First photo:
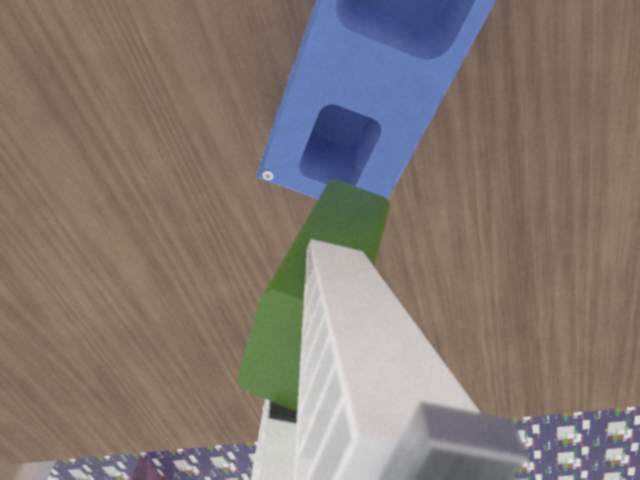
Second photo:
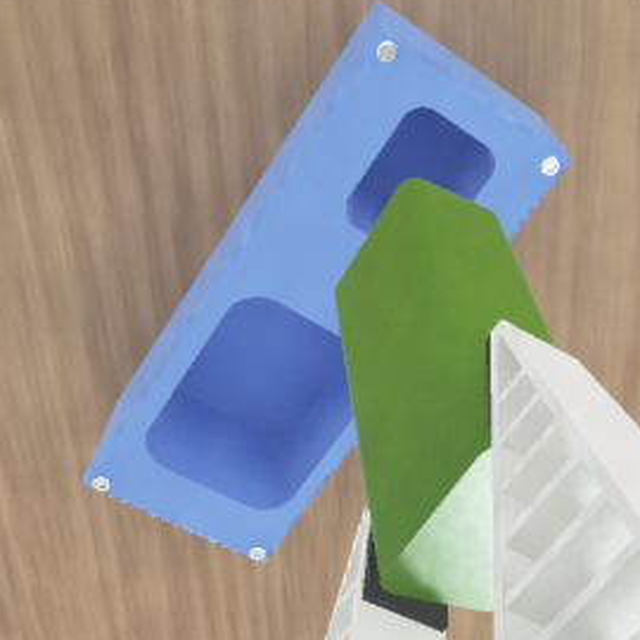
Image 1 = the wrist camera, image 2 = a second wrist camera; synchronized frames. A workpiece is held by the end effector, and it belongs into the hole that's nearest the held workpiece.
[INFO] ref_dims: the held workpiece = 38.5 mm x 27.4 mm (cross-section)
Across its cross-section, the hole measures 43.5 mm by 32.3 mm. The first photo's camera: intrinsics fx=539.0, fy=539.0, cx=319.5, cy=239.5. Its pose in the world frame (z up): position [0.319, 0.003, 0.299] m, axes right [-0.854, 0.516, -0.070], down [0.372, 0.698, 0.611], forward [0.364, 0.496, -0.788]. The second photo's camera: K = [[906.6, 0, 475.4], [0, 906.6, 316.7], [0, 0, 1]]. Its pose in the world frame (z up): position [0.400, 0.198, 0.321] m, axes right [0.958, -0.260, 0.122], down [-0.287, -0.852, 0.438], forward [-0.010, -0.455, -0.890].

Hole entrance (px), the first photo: (338, 149)
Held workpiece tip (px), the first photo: (346, 229)
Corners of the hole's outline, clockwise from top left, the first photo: (323, 100), (386, 123), (352, 193), (294, 173)
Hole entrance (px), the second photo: (419, 187)
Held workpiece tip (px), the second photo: (416, 258)
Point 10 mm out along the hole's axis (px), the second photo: (422, 197)
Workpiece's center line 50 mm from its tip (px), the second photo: (458, 402)
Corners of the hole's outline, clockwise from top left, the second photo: (416, 97), (504, 158), (423, 269), (335, 215)
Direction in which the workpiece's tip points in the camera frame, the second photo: [-0.22, -0.61, 0.76]
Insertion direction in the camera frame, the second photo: [-0.12, -0.44, 0.89]
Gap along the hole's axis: 64.7 mm
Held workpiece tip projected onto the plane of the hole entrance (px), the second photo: (402, 177)
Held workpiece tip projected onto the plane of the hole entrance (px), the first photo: (350, 152)
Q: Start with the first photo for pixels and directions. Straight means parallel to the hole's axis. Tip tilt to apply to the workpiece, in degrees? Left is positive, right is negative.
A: +9°
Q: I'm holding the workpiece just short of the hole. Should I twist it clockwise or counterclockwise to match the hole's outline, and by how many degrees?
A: Clockwise, 5 degrees.
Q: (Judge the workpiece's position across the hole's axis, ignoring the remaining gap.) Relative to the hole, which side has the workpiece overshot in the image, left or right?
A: Right
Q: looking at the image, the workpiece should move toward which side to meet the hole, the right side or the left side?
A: the left side
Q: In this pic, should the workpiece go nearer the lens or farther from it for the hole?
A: Nearer
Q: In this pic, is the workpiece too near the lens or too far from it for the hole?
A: Too far
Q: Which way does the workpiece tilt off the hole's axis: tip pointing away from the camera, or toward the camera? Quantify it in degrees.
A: Away, 10 degrees
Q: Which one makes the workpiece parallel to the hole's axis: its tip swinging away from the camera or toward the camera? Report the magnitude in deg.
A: Toward, 10 degrees
